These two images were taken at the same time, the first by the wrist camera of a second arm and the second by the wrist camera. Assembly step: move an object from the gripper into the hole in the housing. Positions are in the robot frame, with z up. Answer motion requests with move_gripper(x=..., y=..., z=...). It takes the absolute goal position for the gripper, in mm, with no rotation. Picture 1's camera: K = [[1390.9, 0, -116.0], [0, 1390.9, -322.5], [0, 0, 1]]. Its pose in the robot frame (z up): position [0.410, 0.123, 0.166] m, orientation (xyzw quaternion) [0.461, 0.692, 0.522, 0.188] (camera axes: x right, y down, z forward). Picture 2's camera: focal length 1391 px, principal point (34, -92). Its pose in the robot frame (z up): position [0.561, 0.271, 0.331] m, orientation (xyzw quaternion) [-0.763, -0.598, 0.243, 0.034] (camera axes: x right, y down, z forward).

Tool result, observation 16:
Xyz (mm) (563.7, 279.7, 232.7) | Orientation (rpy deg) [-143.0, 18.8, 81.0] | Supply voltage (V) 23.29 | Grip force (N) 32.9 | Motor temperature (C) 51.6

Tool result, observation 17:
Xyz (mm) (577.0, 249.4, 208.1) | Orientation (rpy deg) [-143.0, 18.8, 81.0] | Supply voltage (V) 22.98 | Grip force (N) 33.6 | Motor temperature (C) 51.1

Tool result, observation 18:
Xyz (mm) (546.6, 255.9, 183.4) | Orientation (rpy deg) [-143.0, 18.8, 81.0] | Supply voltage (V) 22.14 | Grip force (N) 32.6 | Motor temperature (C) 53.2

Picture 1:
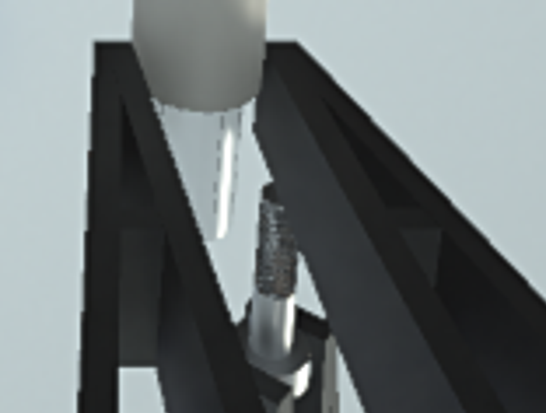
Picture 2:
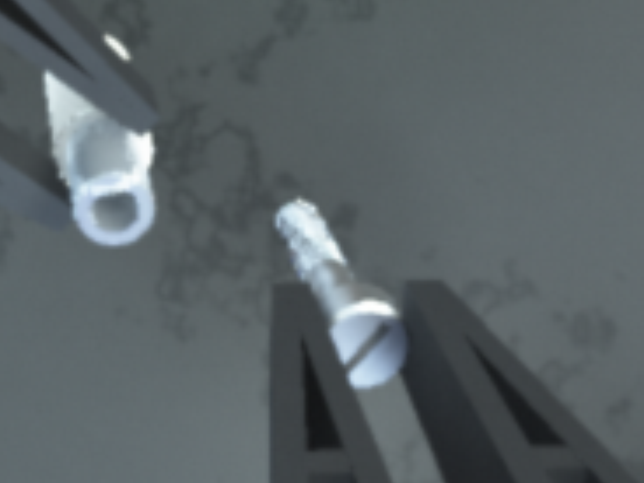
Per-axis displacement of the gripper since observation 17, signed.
(-30.4, 6.5, -24.7)

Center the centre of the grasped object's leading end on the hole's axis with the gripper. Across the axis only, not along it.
move_gripper(x=545.9, y=236.2, z=189.1)
